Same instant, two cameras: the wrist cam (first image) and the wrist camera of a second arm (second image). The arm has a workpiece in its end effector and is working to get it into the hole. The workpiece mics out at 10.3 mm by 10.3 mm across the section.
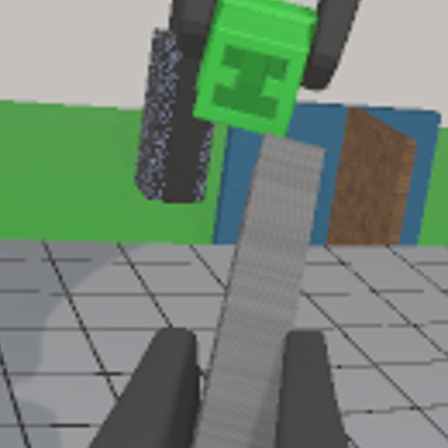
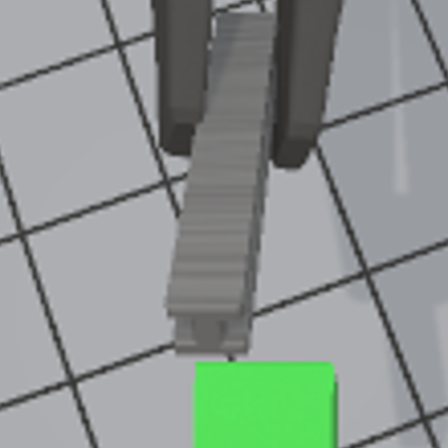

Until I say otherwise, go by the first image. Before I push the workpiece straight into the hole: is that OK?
Not yet. Tilt the workpiece's tail end 4° to the right and 30° toward the viewer, pivoting on its tip. Shift the workpiece 8 mm to the left and 10 mm toward the viewer. Then guide it straight in.
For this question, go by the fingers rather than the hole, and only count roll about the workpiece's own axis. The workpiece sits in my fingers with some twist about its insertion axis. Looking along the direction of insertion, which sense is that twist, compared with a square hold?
Clockwise
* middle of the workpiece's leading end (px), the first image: (288, 157)
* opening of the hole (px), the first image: (249, 84)
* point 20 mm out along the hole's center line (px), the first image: (243, 115)
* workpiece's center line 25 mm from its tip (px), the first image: (265, 275)
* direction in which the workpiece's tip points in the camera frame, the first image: [0.12, -0.67, 0.73]
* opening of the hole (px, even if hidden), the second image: (269, 372)
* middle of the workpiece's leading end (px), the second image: (207, 333)
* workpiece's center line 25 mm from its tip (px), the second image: (224, 206)
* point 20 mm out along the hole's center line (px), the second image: (273, 219)
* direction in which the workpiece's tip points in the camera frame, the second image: [-0.01, 0.65, -0.76]
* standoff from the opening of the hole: 7 mm
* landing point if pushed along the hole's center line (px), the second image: (205, 383)
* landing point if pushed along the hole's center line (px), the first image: (289, 145)
